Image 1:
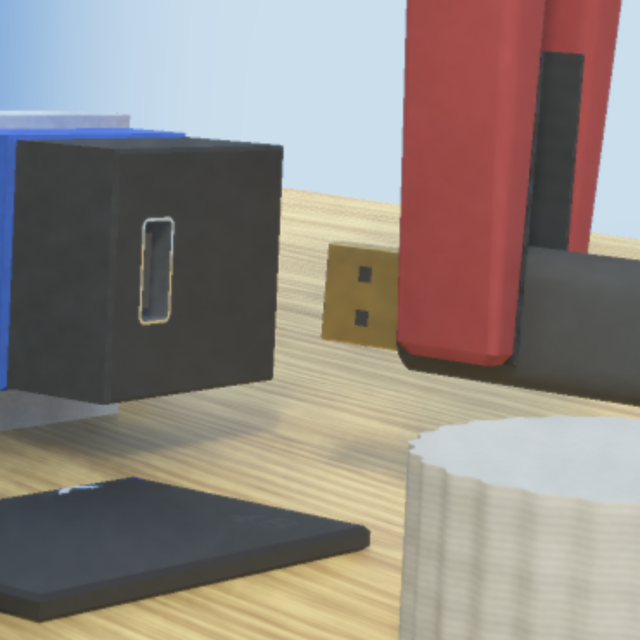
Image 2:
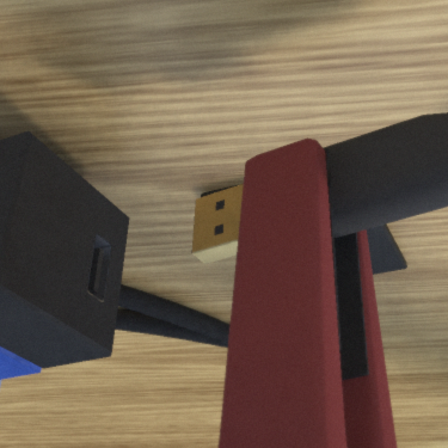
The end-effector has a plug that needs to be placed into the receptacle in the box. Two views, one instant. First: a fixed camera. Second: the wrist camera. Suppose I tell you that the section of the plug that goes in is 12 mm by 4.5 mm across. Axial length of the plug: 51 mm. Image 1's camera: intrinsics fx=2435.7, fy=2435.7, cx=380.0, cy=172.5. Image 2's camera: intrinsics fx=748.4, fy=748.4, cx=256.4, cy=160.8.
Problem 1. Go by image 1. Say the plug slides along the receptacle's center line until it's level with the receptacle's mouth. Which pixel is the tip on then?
[176, 269]
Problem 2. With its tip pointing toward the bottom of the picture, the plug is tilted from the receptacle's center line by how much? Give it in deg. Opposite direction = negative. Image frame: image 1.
-1
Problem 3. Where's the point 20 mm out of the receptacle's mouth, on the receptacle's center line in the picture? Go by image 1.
[280, 286]
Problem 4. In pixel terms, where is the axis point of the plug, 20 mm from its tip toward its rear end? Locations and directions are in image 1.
[475, 310]
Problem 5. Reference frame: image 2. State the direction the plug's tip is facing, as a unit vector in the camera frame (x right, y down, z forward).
[-0.87, 0.29, 0.39]
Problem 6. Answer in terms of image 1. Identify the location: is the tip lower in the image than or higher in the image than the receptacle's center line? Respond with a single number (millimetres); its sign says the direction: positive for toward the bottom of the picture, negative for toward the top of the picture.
-0.4
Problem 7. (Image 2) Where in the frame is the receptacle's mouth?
[99, 267]
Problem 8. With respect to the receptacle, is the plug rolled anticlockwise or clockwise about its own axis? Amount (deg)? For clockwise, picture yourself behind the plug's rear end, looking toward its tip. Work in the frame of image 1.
2° clockwise
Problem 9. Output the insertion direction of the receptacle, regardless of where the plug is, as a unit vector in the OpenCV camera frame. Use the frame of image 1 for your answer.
[-0.81, -0.07, 0.58]
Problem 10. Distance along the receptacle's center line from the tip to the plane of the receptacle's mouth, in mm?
25.1 mm
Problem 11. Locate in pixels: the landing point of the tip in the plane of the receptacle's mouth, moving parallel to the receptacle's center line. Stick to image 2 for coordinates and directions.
[87, 257]
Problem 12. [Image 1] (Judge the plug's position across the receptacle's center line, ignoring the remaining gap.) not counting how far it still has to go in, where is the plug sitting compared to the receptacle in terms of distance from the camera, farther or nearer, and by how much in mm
farther, 3.9 mm
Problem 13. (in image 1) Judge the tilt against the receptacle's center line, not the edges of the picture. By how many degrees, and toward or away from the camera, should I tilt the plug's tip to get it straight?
4 degrees, away from the camera.
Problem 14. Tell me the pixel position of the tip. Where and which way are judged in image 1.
[333, 290]
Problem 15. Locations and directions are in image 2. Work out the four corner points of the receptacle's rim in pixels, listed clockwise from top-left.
[96, 233], [111, 245], [102, 301], [87, 290]
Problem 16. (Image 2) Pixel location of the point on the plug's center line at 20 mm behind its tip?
[296, 202]
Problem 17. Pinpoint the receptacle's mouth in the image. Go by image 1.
[156, 270]
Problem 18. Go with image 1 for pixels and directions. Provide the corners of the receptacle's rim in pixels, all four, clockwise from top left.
[144, 221], [171, 219], [167, 319], [140, 321]
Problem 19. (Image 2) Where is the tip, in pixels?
[199, 231]
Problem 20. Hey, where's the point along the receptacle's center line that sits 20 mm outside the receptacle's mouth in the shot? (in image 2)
[186, 247]
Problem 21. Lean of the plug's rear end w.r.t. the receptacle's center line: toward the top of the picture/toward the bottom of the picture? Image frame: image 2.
Up
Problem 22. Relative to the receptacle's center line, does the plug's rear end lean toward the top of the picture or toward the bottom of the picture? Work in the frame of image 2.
Up
